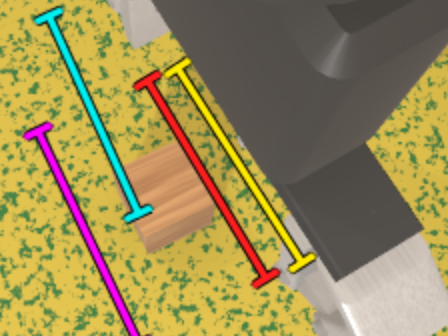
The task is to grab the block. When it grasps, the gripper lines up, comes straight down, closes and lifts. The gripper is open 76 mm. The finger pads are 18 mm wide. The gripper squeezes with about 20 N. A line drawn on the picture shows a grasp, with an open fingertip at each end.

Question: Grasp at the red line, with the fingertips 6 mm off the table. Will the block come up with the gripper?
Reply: Yes.
